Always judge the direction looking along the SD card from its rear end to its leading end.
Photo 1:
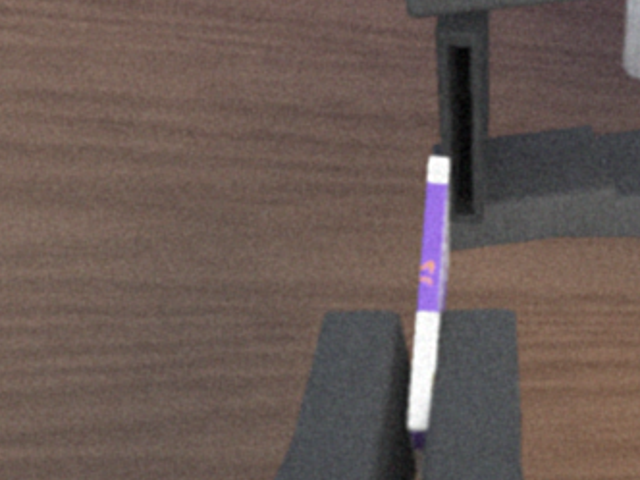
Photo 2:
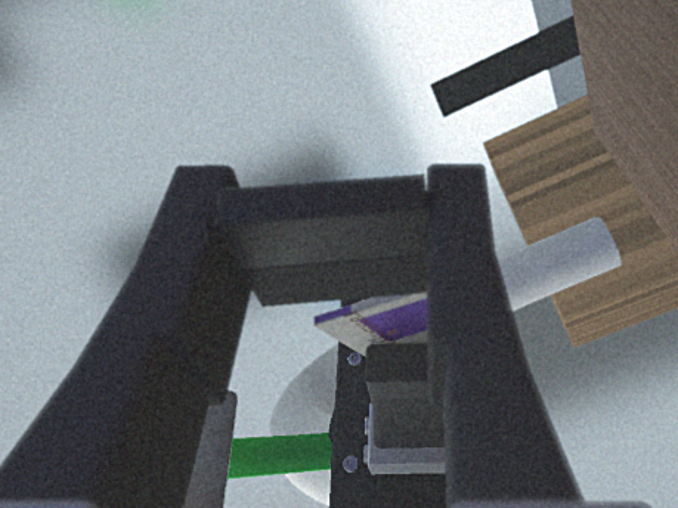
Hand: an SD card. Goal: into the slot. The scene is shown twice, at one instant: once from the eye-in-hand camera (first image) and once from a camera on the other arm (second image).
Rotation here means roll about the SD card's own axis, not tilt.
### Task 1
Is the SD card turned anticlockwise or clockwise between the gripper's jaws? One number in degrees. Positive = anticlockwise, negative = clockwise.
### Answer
-8

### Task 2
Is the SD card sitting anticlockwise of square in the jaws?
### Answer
no

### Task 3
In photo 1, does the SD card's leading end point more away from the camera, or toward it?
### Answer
away
